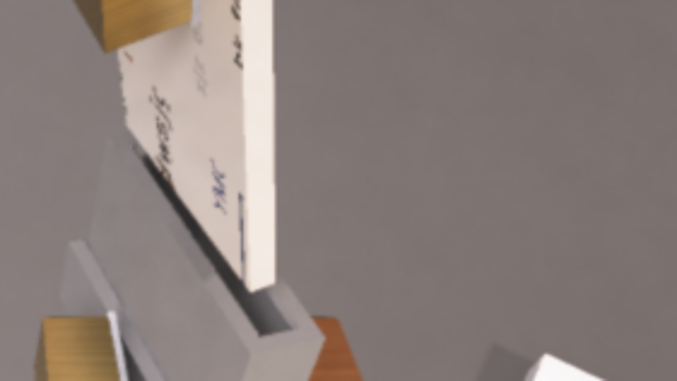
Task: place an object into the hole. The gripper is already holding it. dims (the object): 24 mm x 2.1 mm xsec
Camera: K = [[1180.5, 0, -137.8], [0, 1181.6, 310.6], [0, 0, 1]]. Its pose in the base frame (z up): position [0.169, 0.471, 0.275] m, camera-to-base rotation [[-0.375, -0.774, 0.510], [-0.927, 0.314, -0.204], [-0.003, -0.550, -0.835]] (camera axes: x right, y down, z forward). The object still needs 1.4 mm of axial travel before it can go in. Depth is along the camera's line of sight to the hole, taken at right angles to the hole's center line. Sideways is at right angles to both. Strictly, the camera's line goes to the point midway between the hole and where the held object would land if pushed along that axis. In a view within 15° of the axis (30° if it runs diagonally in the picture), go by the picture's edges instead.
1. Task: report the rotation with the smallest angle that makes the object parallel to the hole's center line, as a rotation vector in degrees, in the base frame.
[13, -5, -2]
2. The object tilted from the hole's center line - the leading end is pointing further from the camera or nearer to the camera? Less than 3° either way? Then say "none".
Further
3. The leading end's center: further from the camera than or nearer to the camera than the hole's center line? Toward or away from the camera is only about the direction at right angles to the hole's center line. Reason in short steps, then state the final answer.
Leading end at x=194, y=199, hole at x=207, y=227
Gap along the axis ≈ 1.4 mm
Pushed straight in, it lands at x=191, y=211
Its miss has a component of 12.5 px further from the camera
Scale that way ≈ 7.6 px/mm
Offset = 12.5 / 7.6 = 1.6 mm
Answer: Further
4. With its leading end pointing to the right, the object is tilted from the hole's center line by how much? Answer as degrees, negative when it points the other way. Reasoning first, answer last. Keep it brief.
Leading end at x=194, y=199
10 mm back along its center line: x=188, y=108
If it were straight, that would be at x=218, y=105
The difference has a component of 28.8 px to the left
At about 12.79 px/mm, that's 28.8 / 12.79 = 2.3 mm
Its rear end leans asin(2.3 / 10) = 13° that way, so its leading end points to the right
Answer: +13
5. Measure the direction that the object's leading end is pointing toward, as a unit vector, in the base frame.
[-0.25, -0.17, -0.95]
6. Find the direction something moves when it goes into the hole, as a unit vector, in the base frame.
[-0.16, 0.05, -0.99]
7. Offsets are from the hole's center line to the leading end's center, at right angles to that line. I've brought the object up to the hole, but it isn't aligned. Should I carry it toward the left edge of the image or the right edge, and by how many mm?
The right edge, 1.6 mm
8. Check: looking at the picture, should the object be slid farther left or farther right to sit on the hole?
Farther right
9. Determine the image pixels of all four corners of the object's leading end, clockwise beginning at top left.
x=127, y=126, x=147, y=118, x=275, y=284, x=250, y=293
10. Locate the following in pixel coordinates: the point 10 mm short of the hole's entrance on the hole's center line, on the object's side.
x=231, y=135
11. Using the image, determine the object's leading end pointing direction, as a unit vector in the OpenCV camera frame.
[0.25, 0.66, 0.71]
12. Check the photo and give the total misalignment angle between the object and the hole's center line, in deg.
14
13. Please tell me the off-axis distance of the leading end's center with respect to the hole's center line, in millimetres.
2.3
